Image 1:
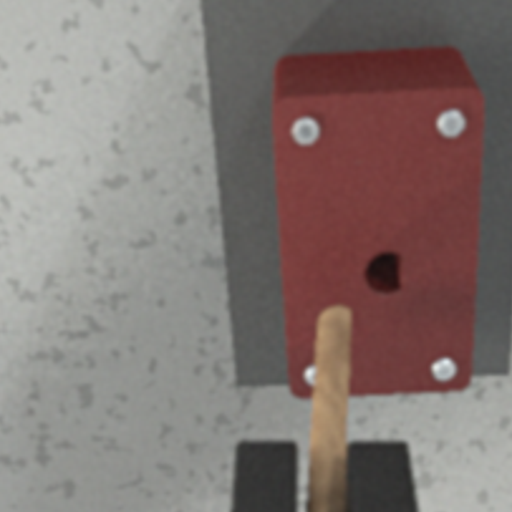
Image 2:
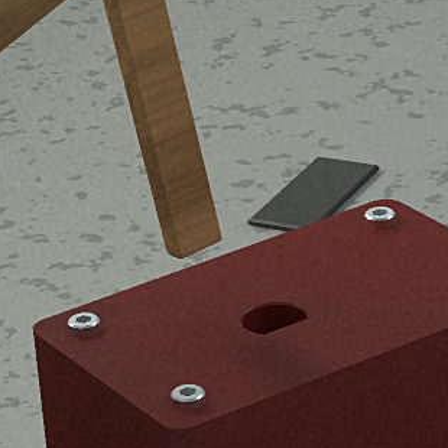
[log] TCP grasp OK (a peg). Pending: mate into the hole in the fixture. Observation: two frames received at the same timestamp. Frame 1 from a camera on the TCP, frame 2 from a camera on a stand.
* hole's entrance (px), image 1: (387, 274)
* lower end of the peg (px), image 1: (338, 323)
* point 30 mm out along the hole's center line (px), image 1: (401, 352)
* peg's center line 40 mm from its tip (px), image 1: (331, 472)
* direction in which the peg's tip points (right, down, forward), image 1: [0.06, -0.68, 0.73]
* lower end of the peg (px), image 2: (194, 245)
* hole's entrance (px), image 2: (274, 318)
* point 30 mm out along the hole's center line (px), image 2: (259, 97)
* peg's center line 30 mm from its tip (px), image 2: (141, 29)
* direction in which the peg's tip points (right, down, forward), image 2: [0.23, 0.87, 0.44]
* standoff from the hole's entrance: 8.4 mm
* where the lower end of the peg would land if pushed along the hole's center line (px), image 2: (199, 304)
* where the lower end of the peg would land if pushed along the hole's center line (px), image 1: (337, 302)

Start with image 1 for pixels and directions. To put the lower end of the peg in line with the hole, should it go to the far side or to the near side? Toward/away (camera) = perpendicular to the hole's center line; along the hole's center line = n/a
near side

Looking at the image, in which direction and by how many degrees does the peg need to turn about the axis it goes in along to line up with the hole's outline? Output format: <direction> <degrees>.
counterclockwise 3.0

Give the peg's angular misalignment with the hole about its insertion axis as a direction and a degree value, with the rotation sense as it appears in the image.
clockwise 3.0 deg

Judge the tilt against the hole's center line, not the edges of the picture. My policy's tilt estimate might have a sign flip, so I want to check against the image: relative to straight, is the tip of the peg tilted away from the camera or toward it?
The tip is tilted toward the camera.

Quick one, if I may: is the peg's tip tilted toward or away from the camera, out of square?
Toward

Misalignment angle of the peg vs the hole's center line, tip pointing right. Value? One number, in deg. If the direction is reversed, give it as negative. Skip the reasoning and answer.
4.3

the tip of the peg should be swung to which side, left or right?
left

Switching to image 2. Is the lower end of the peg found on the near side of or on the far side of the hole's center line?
far side

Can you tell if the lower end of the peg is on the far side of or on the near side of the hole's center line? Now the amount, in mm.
far side, 5.1 mm

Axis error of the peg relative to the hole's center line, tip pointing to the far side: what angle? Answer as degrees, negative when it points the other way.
0.8
